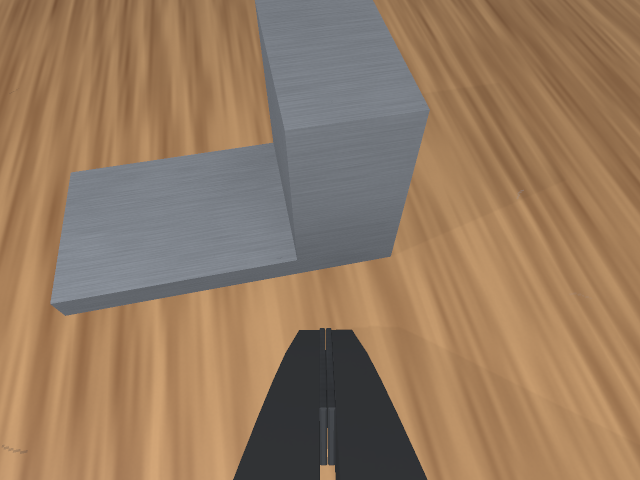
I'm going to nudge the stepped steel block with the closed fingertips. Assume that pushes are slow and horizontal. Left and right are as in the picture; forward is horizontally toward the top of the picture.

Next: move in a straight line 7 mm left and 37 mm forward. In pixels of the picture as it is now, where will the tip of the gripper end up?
(303, 247)

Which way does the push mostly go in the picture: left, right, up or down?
up

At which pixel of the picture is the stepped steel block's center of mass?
(289, 162)

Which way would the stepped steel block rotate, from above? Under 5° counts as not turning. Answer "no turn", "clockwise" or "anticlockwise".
no turn
